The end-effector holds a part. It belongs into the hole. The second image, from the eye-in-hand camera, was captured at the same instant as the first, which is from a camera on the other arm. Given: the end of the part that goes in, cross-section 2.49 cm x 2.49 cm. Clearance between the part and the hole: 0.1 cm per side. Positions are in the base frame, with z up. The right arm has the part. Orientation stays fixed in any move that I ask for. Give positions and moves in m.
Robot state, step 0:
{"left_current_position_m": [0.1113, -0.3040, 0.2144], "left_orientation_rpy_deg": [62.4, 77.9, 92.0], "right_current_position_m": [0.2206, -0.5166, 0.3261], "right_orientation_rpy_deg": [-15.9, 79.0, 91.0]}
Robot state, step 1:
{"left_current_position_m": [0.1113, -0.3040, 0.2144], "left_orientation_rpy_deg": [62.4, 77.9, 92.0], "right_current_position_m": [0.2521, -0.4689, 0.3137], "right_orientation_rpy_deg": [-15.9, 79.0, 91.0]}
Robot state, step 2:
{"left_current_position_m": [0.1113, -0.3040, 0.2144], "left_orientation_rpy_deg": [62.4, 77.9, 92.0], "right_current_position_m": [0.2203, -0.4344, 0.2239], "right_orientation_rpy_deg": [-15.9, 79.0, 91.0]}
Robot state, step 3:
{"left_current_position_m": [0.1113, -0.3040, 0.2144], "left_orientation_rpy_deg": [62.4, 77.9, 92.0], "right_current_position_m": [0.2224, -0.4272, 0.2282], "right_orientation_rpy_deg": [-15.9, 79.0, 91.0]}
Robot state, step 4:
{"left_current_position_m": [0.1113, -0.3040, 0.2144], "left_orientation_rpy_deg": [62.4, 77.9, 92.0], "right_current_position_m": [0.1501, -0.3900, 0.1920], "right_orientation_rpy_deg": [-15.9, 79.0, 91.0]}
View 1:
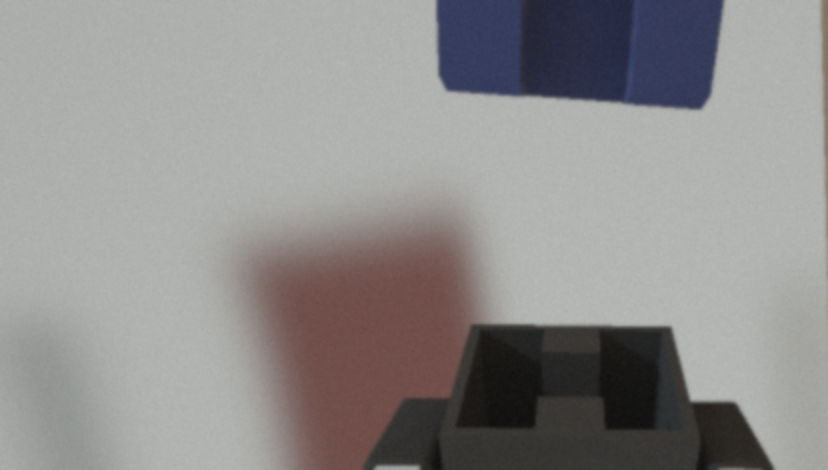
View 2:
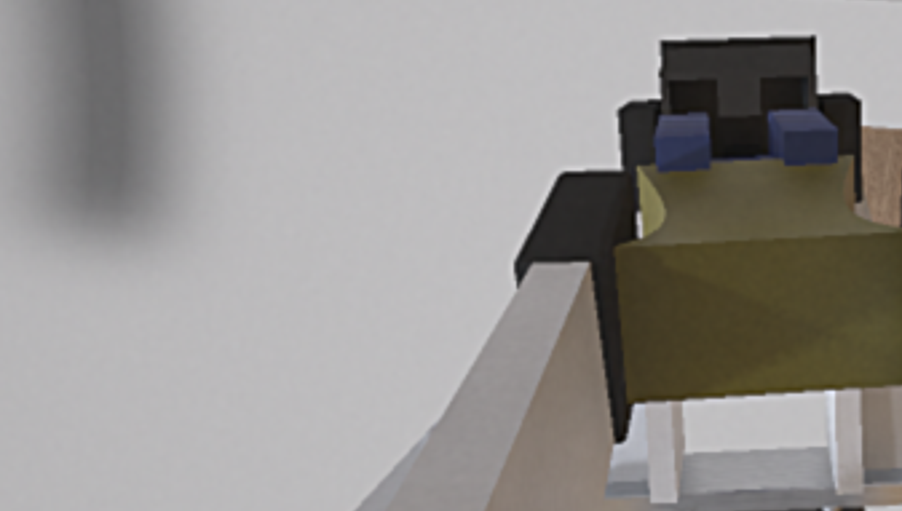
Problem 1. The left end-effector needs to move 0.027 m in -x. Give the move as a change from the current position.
[-0.0270, 0.0000, 0.0000]
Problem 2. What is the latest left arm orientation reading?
[62.4, 77.9, 92.0]
